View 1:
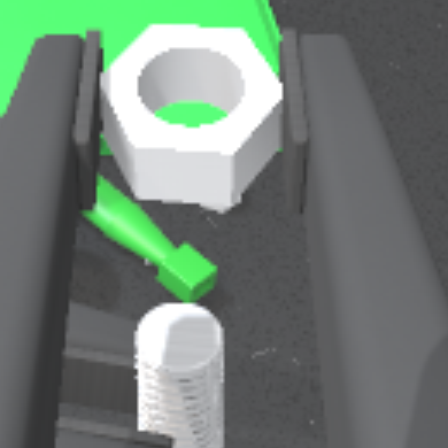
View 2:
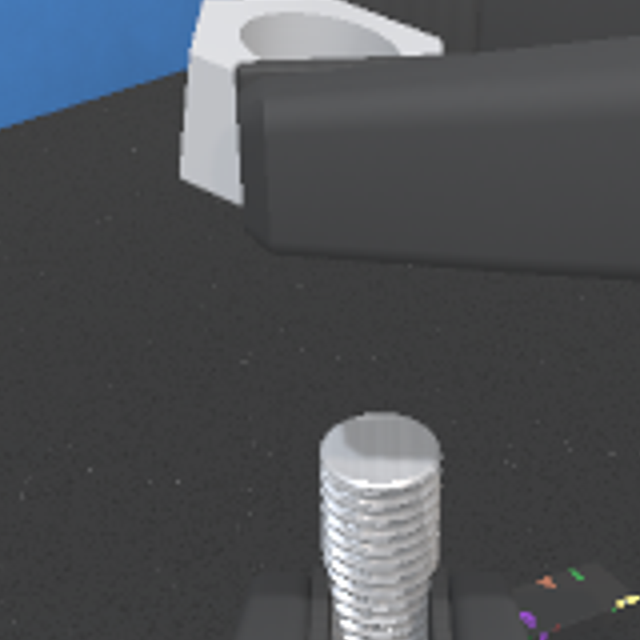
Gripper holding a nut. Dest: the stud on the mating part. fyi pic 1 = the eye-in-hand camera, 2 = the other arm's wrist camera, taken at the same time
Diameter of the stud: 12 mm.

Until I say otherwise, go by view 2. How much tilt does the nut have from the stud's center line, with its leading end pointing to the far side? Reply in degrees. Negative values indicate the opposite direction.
-1

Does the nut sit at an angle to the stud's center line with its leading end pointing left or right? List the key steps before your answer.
Leading end at [303, 167]
10 mm back along its center line: [321, 48]
If it were straight, that would be at [297, 47]
The difference has a component of 23.3 px right
At about 12.96 px/mm, that's 23.3 / 12.96 = 1.8 mm
Its tail end leans asin(1.8 / 10) = 10° that way, so its leading end points left
Answer: Left

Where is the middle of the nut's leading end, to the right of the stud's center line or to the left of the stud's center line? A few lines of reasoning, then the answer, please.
Leading end at [303, 167], stud at [380, 447]
Gap along the axis ≈ 28.5 mm
Pushed straight on, it lands at [315, 441]
Its miss has a component of 64.8 px left
Scale that way ≈ 10.41 px/mm
Offset = 64.8 / 10.41 = 6.2 mm
Answer: Left
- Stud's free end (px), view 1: [179, 334]
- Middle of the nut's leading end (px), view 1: [190, 140]
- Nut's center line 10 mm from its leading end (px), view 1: [190, 86]
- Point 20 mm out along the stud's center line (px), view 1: [178, 225]
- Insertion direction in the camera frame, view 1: [0.03, 0.81, 0.58]
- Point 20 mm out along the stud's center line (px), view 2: [379, 264]
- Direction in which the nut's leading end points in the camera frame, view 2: [-0.17, 0.73, 0.66]
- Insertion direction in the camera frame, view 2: [0.01, 0.73, 0.68]
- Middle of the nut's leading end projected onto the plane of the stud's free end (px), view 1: [190, 298]

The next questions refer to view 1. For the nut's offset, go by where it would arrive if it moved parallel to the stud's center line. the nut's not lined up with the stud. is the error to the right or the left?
to the right

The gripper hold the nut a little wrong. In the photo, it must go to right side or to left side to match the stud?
Left side
